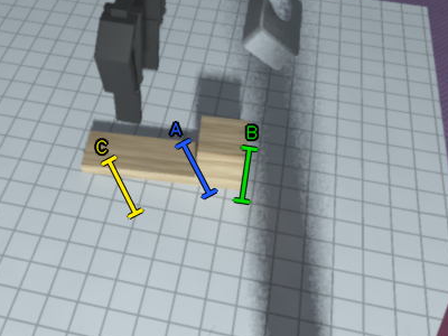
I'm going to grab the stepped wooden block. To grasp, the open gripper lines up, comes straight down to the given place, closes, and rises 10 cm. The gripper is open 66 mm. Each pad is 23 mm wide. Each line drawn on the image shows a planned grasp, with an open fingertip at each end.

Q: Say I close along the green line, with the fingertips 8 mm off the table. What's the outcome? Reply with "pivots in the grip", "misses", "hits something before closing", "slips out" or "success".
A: success
